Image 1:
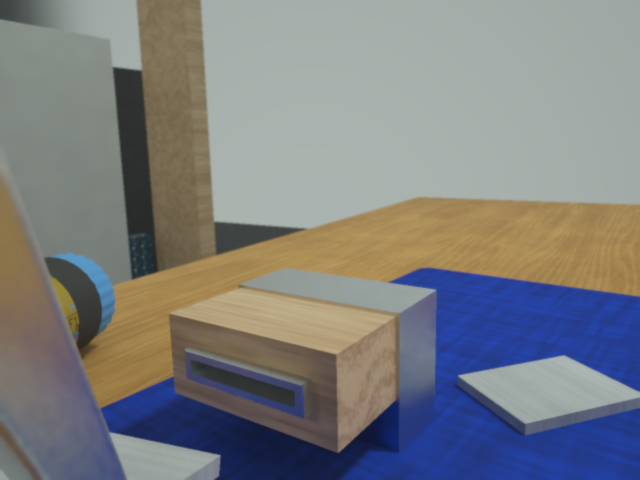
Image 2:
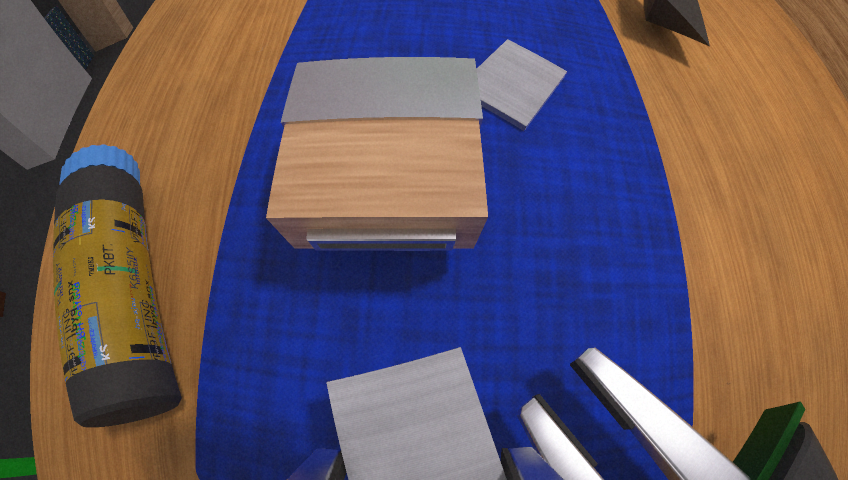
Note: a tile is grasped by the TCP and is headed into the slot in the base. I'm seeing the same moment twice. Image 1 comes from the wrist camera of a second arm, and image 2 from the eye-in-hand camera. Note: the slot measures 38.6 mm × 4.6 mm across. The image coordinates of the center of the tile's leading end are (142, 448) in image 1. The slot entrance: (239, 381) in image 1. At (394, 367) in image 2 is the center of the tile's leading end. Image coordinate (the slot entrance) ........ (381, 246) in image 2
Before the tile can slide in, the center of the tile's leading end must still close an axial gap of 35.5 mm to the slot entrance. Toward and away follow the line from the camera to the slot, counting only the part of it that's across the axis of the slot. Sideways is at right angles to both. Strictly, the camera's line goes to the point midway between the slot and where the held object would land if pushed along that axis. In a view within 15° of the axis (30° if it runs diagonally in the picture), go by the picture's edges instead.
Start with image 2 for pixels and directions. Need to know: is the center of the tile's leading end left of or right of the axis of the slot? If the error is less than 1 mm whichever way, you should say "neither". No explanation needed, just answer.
Right
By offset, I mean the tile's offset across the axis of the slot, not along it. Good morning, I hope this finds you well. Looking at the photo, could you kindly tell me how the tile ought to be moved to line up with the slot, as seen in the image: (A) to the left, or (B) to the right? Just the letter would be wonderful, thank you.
A
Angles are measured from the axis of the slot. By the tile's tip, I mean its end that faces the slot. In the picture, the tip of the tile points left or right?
left
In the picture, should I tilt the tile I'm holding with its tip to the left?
No
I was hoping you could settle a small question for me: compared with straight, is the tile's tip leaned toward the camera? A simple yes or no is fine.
No
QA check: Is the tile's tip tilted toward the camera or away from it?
The tip is tilted 16° away from the camera.
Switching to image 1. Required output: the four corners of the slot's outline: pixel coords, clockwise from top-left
(190, 359), (294, 391), (295, 408), (191, 373)
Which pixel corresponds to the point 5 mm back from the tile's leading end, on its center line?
(127, 456)
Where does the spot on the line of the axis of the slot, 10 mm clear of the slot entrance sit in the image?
(212, 396)
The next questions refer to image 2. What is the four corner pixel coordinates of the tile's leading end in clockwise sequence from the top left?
(326, 381), (460, 346), (459, 350), (330, 384)
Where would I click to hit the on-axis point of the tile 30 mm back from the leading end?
(424, 471)
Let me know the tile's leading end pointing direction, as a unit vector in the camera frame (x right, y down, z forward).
[-0.28, -0.79, 0.54]
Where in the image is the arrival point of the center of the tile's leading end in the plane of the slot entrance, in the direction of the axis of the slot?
(395, 246)
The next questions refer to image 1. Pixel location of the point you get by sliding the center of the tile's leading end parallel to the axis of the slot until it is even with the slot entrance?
(250, 385)
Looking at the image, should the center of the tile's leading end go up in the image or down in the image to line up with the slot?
Up
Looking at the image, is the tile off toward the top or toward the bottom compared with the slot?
It's off toward the bottom of the image.
